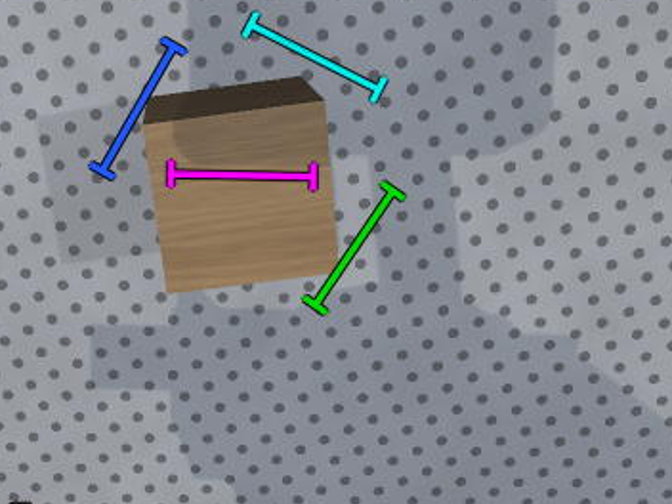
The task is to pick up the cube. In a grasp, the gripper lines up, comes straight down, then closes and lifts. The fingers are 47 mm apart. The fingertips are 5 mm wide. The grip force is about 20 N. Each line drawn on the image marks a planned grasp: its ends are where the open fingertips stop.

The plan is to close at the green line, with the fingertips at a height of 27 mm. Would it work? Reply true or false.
false
